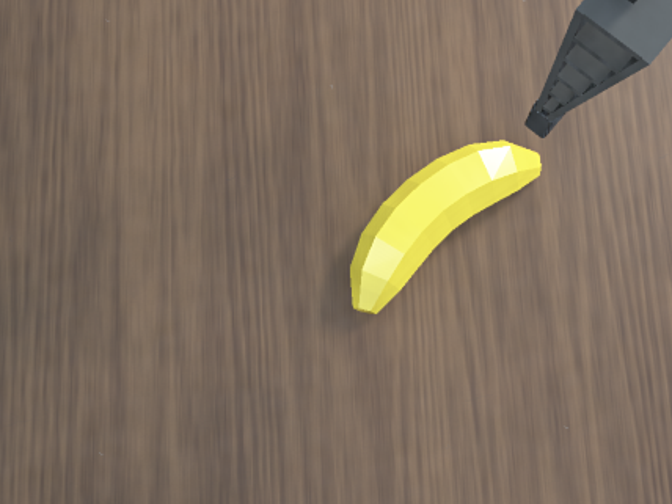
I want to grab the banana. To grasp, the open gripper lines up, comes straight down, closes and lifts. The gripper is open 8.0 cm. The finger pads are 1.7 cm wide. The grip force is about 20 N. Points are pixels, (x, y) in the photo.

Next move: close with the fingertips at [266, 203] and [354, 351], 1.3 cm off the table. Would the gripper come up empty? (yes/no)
yes
